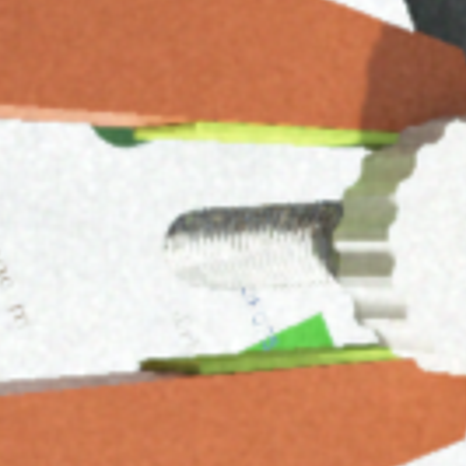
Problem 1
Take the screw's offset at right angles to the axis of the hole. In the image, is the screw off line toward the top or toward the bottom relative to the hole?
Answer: Toward the bottom
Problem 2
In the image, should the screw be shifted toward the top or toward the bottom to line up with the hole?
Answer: Toward the top
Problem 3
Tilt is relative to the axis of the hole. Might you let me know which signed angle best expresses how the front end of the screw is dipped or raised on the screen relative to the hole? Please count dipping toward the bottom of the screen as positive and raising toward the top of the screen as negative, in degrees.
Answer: +4°
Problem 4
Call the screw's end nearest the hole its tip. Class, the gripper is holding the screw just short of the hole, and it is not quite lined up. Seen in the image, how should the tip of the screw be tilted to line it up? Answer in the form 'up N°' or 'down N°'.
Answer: up 4°
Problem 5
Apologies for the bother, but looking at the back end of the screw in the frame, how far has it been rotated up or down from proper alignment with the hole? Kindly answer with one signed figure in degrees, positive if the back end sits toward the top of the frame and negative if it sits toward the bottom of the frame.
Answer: +4°
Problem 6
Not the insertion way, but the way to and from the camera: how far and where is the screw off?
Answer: 1 mm too far from the camera
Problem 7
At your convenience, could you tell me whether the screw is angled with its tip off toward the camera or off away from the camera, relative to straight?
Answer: Toward
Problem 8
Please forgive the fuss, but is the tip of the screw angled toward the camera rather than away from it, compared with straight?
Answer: Yes
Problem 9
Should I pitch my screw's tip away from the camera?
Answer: Yes.
